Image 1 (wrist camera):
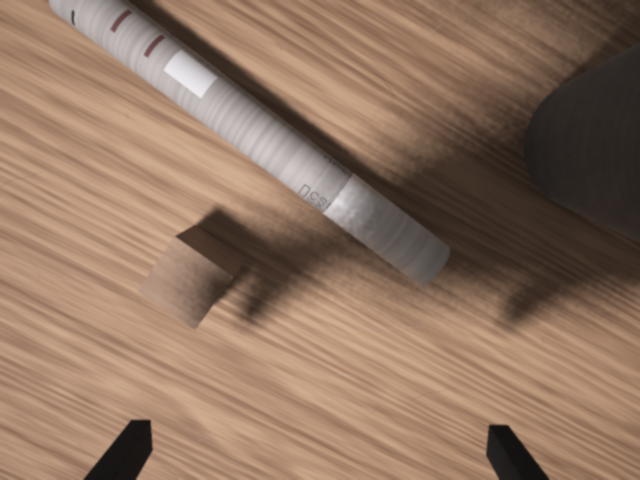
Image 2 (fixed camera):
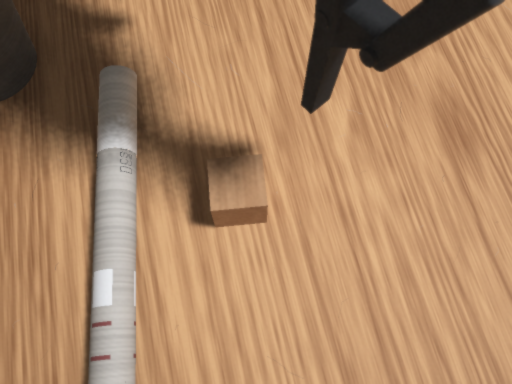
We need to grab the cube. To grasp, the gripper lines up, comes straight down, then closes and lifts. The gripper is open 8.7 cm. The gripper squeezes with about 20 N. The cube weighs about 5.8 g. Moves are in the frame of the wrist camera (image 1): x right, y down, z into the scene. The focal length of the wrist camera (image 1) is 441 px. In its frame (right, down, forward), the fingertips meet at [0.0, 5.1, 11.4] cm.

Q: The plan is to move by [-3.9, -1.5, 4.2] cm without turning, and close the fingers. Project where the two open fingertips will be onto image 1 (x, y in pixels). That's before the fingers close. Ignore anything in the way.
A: [86, 340] and [331, 343]

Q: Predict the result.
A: The fingers miss it, and close on air.
